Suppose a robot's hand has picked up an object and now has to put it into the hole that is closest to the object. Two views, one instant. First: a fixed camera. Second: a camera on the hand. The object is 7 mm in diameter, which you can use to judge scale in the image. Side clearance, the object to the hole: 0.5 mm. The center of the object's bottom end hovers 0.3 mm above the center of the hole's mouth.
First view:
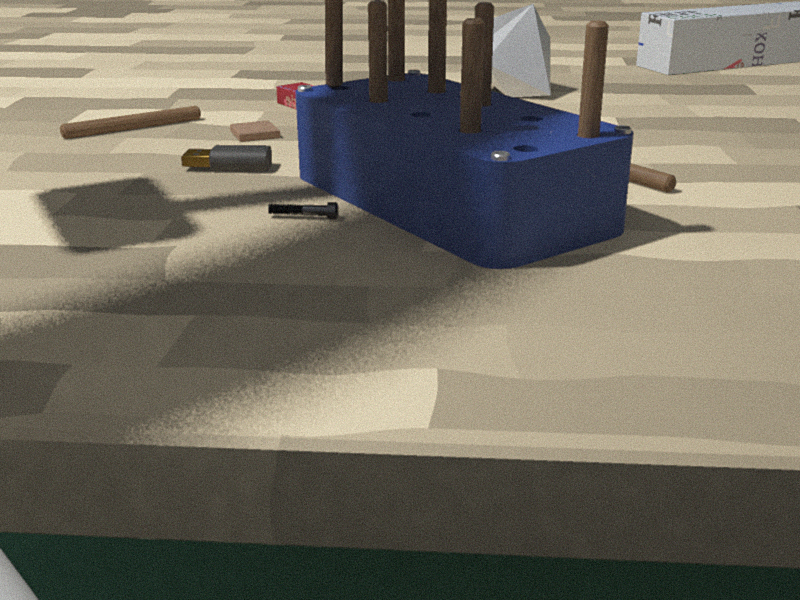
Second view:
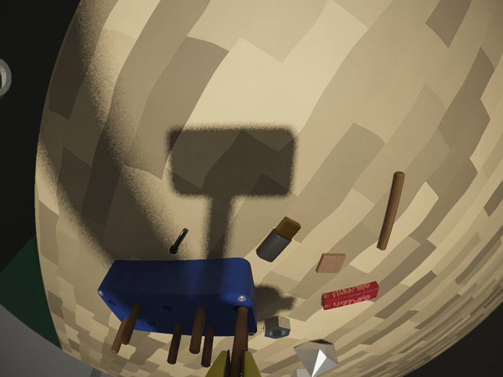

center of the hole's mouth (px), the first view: (340, 88)
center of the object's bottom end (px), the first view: (334, 85)
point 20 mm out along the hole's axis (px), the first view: (338, 36)
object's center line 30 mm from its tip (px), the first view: (333, 8)
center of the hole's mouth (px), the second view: (238, 308)
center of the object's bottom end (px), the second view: (243, 308)
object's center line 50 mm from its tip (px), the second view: (235, 373)
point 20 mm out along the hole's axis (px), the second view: (237, 332)
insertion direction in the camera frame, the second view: [0.00, -0.45, 0.89]
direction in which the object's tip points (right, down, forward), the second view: [0.07, -0.45, 0.89]
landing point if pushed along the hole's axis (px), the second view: (243, 307)
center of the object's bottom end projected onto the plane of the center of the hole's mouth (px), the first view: (334, 86)
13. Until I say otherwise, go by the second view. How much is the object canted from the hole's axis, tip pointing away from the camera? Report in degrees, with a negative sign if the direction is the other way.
0
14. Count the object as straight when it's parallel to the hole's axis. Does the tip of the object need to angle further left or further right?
Further left
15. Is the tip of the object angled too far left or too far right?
Too far right
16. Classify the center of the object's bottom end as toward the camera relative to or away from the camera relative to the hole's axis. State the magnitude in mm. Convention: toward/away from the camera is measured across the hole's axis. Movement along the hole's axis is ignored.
toward, 1.3 mm
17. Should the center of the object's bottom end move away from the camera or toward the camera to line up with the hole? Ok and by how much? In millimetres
away, 1.3 mm
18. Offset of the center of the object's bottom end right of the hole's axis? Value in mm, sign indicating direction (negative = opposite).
3.3
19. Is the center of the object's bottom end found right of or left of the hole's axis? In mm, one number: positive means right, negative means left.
3.3
